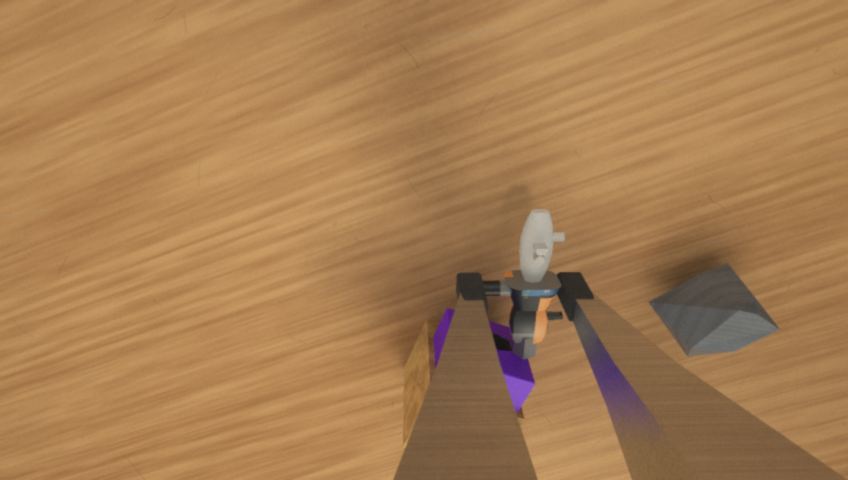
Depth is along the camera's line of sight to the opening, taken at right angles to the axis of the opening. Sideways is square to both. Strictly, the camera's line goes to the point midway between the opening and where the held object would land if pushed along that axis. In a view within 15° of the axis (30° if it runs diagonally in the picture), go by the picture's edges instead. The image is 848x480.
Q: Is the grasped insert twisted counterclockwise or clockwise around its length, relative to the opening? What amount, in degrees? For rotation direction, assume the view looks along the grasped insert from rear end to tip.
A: 0.0°
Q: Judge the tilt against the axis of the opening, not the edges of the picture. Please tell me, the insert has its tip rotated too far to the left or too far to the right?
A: Too far to the right.
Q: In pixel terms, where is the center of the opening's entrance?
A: x=500, y=342
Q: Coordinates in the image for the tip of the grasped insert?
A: x=524, y=352
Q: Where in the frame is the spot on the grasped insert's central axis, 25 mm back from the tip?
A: x=530, y=300
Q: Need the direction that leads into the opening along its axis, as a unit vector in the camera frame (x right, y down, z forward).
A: [-0.35, 0.83, 0.42]
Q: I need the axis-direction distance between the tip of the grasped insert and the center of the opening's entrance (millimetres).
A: 1.7
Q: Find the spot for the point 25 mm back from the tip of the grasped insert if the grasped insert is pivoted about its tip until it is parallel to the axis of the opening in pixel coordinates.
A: x=553, y=304
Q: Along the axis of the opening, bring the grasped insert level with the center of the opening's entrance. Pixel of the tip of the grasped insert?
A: x=522, y=355
